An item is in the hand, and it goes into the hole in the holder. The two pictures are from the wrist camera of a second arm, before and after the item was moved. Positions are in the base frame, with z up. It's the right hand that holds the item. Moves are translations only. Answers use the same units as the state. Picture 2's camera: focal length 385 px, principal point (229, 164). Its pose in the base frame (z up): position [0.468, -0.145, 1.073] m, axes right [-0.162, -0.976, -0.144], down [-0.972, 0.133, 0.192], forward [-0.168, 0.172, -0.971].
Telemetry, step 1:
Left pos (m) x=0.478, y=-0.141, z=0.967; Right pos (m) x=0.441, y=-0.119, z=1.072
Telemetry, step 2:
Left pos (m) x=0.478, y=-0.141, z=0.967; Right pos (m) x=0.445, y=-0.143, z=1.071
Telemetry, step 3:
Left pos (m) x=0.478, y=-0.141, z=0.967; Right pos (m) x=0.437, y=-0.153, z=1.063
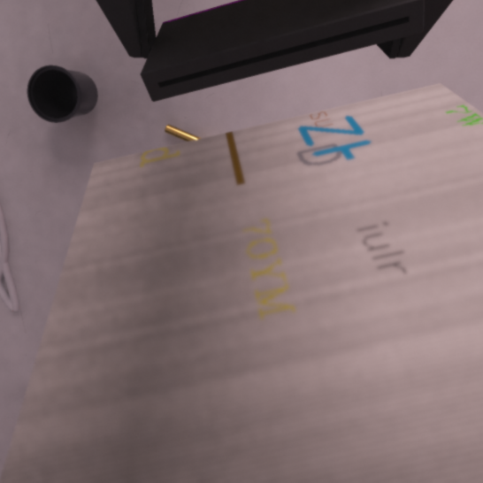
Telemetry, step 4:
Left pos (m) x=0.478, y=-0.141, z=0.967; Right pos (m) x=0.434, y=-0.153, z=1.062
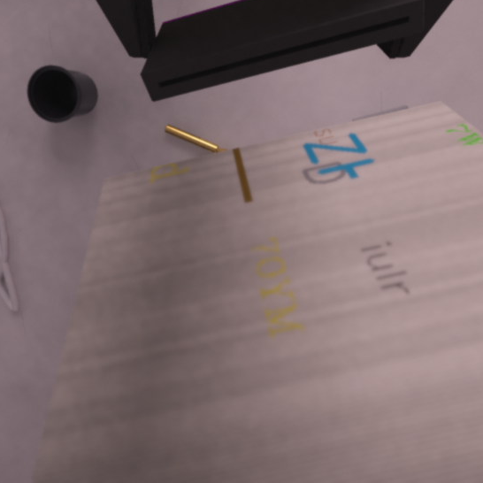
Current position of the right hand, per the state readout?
x=0.434, y=-0.153, z=1.062
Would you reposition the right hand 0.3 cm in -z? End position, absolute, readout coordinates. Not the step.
x=0.434, y=-0.153, z=1.059
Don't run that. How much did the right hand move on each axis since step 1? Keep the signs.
x=-0.007, y=-0.034, z=-0.010
